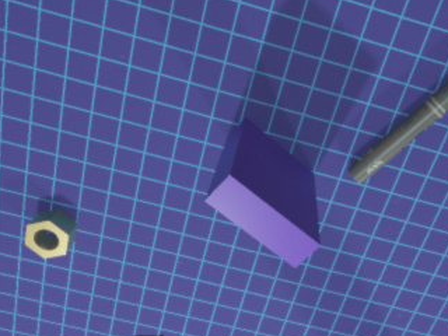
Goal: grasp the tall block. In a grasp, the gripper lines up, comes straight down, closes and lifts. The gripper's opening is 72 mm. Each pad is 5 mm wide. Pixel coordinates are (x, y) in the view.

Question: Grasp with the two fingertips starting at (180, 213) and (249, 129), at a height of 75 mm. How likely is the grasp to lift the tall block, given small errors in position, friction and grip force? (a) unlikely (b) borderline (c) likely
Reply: b
